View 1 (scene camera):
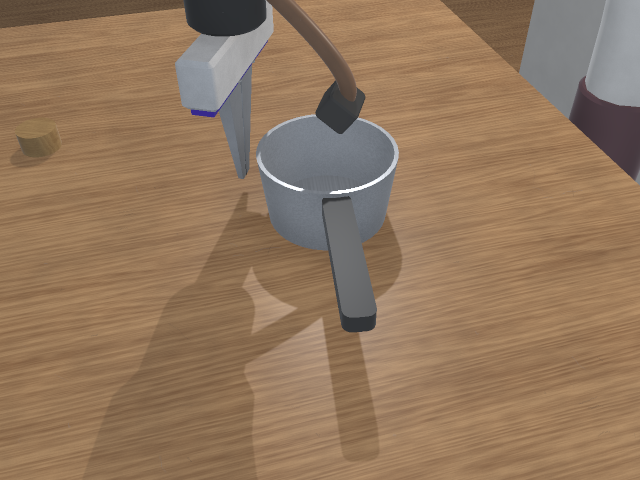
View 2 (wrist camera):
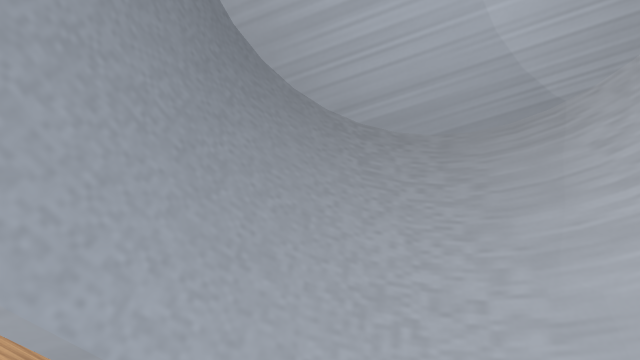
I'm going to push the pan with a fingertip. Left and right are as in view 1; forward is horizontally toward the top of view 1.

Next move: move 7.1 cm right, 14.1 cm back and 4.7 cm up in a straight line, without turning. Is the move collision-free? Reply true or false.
false
